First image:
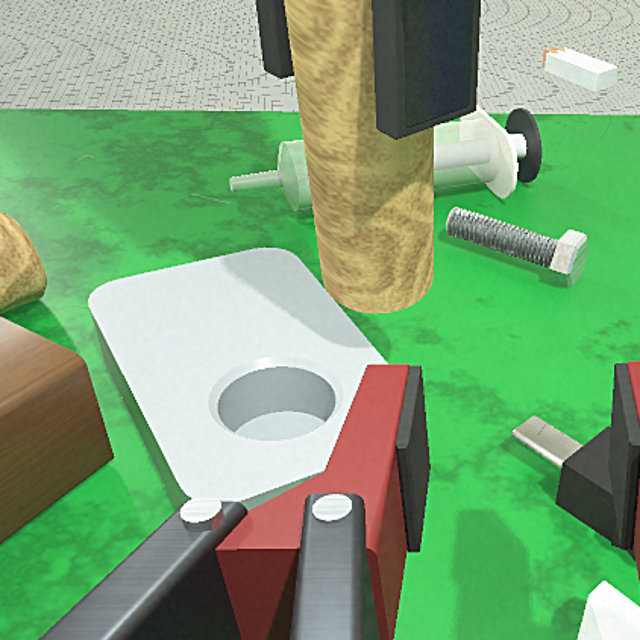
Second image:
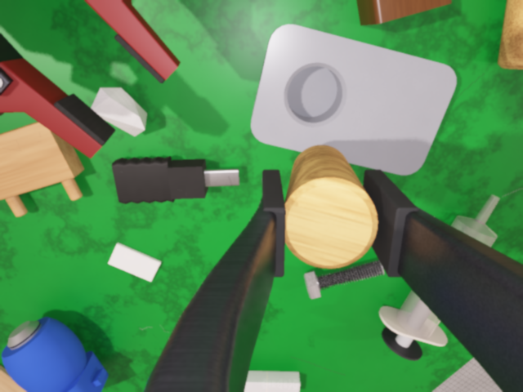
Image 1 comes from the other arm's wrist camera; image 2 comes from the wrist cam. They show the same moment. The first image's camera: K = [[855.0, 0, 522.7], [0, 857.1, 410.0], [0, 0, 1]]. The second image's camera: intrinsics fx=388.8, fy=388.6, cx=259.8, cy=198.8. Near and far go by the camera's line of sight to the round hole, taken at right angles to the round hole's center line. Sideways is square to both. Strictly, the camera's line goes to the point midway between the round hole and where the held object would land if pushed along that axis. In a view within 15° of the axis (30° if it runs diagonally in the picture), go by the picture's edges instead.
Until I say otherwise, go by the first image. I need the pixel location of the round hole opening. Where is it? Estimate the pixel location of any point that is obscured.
(276, 396)

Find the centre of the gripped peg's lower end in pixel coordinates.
(378, 279)

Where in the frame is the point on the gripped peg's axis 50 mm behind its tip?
(365, 91)

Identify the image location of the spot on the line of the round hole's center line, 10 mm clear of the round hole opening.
(272, 362)

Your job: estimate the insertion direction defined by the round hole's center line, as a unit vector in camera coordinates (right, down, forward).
[-0.10, 0.75, 0.65]

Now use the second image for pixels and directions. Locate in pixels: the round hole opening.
(315, 95)

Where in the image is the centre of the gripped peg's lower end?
(320, 172)

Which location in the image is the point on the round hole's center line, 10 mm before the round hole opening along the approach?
(318, 99)

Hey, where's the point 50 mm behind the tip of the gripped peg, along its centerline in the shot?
(324, 199)

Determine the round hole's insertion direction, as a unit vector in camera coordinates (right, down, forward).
[0.00, -0.39, 0.92]

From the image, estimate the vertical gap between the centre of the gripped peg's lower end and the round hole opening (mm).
17.6 mm

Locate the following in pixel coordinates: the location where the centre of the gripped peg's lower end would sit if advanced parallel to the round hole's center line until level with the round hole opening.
(315, 161)

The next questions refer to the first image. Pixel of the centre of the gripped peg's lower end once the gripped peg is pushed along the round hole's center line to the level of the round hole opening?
(379, 338)

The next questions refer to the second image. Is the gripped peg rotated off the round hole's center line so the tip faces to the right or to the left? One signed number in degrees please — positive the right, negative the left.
1.3

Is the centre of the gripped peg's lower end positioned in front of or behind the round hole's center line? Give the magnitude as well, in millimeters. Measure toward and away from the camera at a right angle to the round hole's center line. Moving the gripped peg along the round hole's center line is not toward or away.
Behind, 28.5 mm

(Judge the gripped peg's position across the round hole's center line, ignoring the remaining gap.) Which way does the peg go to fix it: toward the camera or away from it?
Toward the camera, 28.5 mm.

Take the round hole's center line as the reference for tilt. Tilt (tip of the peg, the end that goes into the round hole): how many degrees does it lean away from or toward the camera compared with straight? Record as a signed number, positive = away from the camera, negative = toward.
11.0°

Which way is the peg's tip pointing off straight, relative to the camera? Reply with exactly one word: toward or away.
away

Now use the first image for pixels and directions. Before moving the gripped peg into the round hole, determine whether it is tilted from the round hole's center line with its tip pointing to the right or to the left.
Right

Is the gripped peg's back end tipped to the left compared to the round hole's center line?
Yes
